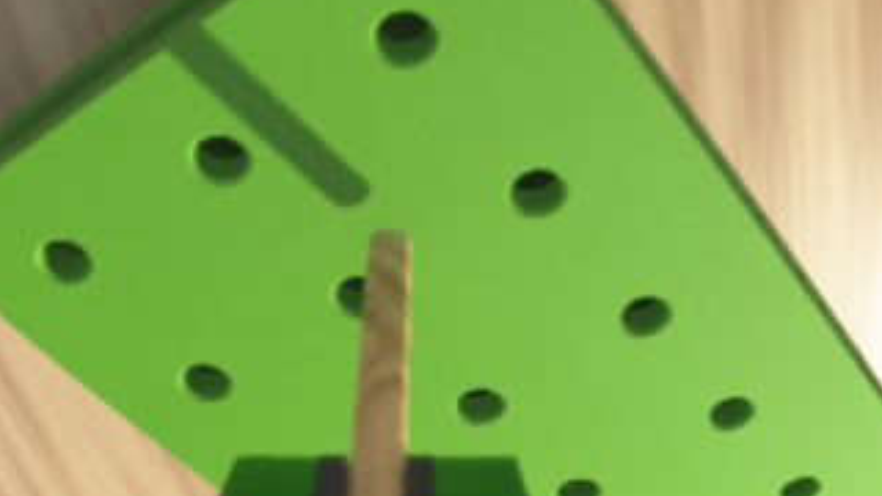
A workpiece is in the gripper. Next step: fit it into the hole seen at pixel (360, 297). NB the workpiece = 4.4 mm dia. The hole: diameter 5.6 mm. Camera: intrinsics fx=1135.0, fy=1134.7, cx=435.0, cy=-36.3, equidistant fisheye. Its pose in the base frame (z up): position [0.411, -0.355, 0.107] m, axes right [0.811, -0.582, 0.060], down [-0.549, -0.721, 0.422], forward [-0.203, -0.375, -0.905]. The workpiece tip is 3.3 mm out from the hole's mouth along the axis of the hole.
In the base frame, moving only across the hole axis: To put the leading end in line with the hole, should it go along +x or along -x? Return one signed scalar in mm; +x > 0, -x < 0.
-8
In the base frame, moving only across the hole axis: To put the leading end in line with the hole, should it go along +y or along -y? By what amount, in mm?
6 mm -y
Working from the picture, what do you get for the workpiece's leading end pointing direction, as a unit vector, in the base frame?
[-0.02, -0.12, -0.99]
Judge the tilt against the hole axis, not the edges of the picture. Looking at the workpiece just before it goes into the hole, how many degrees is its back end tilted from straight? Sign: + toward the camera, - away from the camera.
+6°
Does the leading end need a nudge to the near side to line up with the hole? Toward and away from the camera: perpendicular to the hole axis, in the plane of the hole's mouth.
no
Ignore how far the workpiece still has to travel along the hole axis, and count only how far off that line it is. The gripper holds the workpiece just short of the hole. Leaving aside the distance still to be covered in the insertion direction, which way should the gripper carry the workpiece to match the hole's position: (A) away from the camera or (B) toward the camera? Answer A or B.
A
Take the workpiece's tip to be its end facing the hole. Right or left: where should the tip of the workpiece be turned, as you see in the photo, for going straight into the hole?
left
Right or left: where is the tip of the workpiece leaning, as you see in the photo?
right
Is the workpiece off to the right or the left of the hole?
It's off to the right.
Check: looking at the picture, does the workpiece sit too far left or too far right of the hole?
Too far right
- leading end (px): [389, 246]
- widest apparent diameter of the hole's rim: 51 px
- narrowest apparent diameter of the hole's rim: 37 px
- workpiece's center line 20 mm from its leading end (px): [382, 370]
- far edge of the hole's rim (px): [360, 315]
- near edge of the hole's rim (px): [359, 278]
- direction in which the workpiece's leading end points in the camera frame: [0.00, -0.33, 0.95]
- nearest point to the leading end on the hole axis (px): [360, 317]
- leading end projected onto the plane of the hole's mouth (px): [388, 226]
